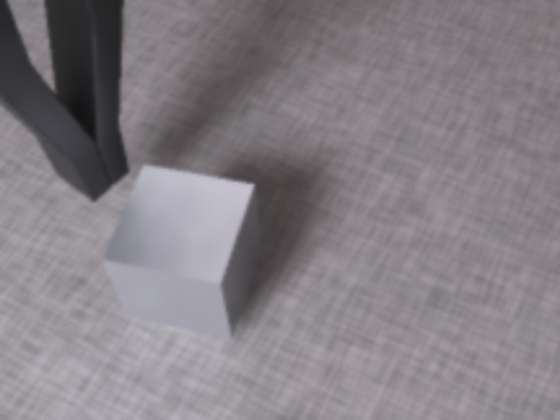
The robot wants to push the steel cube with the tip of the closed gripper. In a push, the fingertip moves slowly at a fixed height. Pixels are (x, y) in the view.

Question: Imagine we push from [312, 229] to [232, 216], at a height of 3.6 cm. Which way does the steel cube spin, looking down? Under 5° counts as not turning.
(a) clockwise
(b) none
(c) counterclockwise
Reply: c
